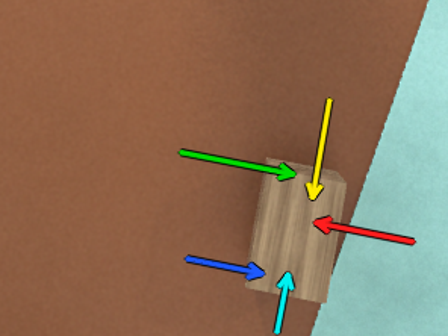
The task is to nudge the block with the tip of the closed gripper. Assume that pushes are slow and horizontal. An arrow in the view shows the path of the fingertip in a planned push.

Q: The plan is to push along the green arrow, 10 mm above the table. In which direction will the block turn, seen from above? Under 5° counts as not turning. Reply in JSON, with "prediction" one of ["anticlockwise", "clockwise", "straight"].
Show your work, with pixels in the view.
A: The push goes from (181, 152) to (292, 174).
In the view, it goes mostly right.
The center of mass is at (294, 225). Projected to the push's height, it's at (293, 221).
The push's line passes above the center of mass.
Pushing right, above the center of mass, turns it clockwise.
Answer: {"prediction": "clockwise"}
